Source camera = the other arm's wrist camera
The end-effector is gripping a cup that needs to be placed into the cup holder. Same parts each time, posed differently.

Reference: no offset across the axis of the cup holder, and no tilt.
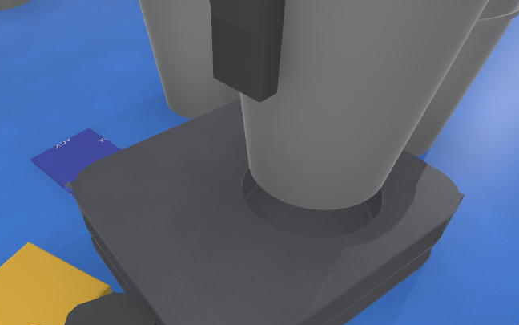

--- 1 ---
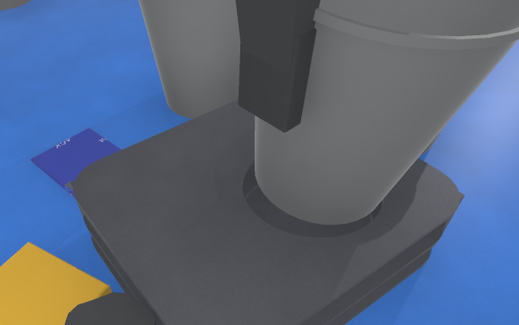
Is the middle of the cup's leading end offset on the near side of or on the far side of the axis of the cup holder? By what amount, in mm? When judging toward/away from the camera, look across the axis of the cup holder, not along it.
Far side, 3 mm
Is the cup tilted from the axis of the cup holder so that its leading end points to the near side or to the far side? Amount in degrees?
Far side, 3°
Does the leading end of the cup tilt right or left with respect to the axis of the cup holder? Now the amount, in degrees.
Left, 6°
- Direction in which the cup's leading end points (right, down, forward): [-0.04, 0.58, 0.81]

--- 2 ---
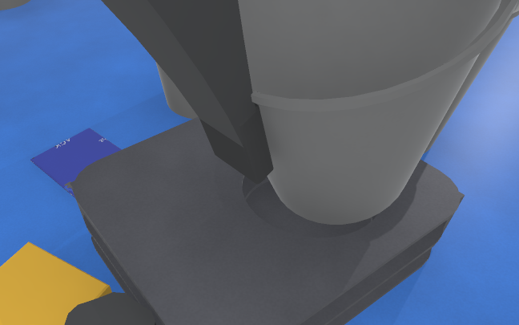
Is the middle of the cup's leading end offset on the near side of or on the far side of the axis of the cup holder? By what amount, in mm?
Far side, 3 mm
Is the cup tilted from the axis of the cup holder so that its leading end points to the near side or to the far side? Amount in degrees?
Far side, 18°
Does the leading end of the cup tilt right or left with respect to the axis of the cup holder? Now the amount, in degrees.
Right, 8°
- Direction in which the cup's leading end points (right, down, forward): [0.27, 0.41, 0.87]
